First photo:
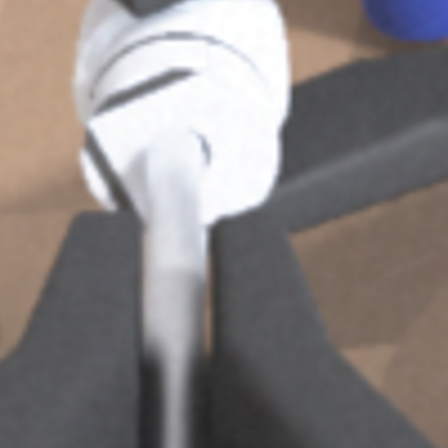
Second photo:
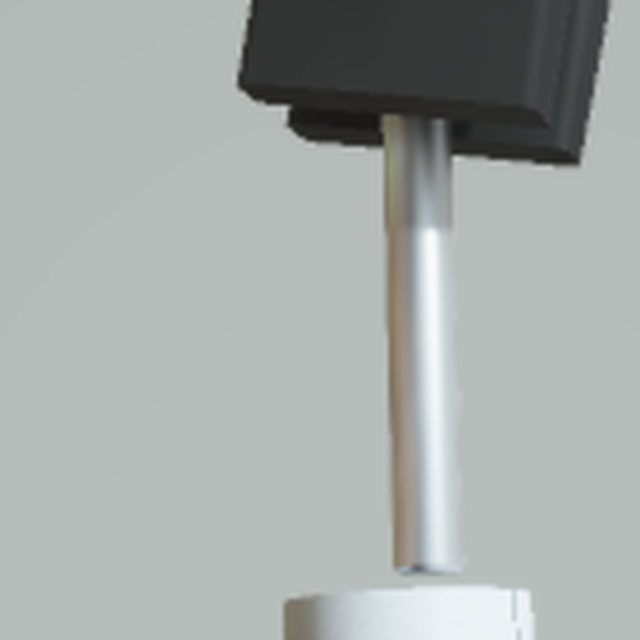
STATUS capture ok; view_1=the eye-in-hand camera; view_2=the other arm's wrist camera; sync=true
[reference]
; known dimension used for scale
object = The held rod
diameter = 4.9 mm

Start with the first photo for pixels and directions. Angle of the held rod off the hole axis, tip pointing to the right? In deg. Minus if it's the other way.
0
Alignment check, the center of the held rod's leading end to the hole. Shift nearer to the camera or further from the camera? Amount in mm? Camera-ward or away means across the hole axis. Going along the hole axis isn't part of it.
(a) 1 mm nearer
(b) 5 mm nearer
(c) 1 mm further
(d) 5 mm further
c
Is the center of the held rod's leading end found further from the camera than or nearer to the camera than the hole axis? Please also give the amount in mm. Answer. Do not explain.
nearer, 1 mm
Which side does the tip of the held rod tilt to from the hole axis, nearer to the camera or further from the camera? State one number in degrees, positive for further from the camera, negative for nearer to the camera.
1
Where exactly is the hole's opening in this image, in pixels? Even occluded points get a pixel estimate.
x=180, y=154
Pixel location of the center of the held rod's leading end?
x=174, y=149
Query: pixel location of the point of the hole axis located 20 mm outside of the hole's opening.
x=179, y=272
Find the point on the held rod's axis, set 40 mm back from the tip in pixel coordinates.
x=175, y=410
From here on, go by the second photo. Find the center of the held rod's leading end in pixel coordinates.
x=428, y=573
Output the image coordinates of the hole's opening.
x=406, y=599
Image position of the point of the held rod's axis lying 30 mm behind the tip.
x=417, y=160
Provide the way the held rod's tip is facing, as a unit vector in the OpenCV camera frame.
[0.03, 1.00, -0.06]
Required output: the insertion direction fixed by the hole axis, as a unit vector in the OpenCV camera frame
[0.04, 1.00, -0.07]
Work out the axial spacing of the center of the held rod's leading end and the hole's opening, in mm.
2 mm
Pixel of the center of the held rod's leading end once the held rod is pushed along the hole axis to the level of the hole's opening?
x=429, y=598
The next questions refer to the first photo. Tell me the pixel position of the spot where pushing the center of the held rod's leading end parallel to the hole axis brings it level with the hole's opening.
x=174, y=140
